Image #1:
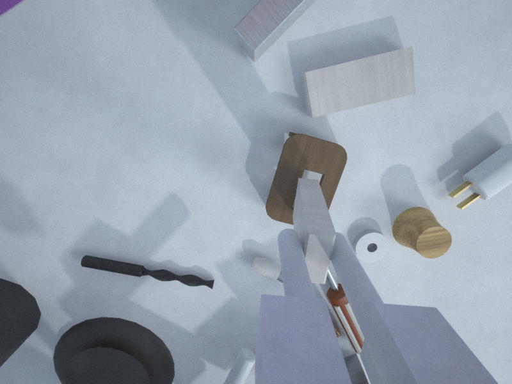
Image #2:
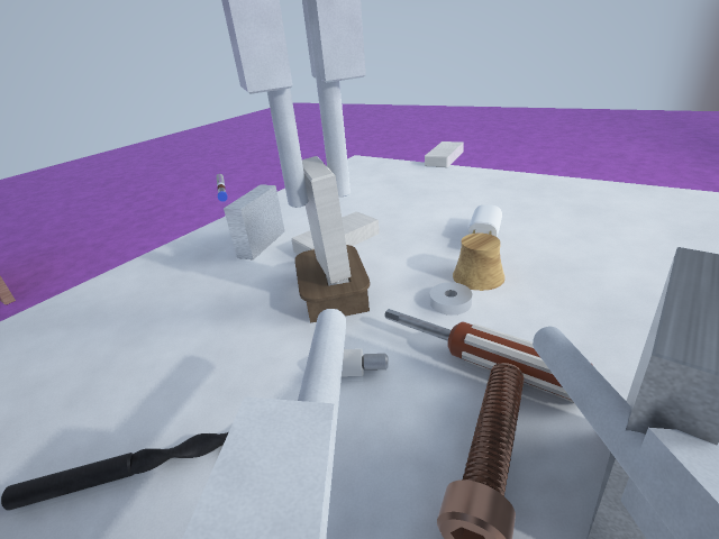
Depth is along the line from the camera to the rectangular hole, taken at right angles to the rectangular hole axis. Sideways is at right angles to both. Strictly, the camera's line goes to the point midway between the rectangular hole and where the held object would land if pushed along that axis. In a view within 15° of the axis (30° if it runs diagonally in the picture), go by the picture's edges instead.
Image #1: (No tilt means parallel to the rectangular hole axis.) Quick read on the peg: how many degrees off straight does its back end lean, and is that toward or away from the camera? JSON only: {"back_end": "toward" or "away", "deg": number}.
{"back_end": "away", "deg": 3}
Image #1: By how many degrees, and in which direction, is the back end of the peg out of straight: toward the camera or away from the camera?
3°, away from the camera
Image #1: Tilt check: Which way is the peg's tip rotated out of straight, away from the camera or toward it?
The tip is rotated 3° toward the camera.
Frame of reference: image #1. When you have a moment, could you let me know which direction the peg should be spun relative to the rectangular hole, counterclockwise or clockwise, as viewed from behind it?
Clockwise
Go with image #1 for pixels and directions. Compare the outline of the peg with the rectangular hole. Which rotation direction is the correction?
Clockwise
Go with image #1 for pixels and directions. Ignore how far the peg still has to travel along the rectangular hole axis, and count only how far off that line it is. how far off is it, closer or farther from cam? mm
farther, 2 mm
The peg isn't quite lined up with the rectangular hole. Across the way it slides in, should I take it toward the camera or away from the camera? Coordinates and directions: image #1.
toward
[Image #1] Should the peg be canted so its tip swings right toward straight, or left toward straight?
Left
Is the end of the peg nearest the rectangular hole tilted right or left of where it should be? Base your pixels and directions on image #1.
right
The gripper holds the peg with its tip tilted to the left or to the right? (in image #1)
The tip is tilted to the right.
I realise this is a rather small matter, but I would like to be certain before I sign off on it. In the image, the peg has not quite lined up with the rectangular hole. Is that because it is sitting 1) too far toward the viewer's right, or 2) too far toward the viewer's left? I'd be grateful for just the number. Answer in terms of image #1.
2
